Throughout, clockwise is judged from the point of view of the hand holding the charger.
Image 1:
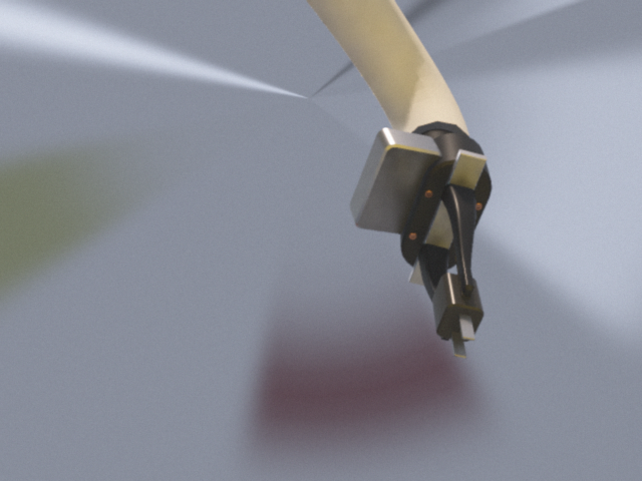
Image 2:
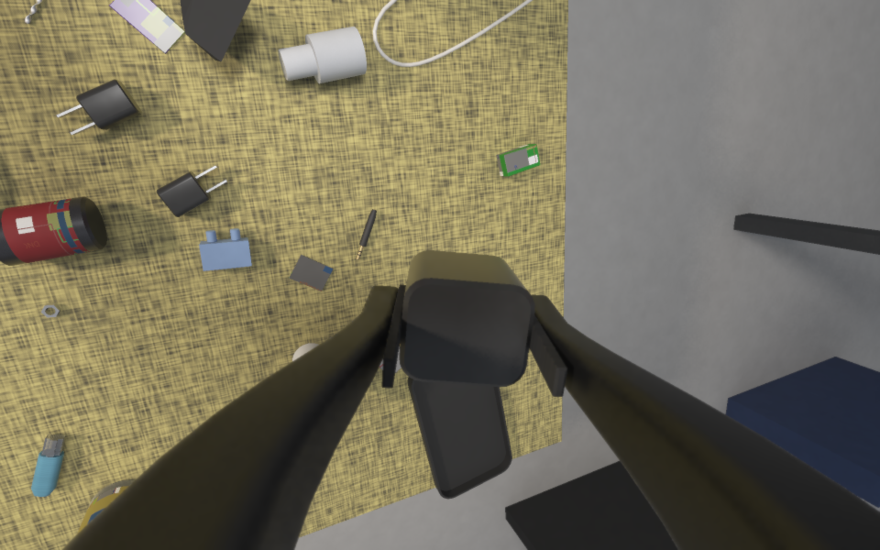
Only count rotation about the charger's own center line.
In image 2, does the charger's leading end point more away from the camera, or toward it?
Away
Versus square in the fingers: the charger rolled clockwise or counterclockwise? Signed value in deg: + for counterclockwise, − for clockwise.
-1
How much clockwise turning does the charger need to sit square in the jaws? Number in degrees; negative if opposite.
-1
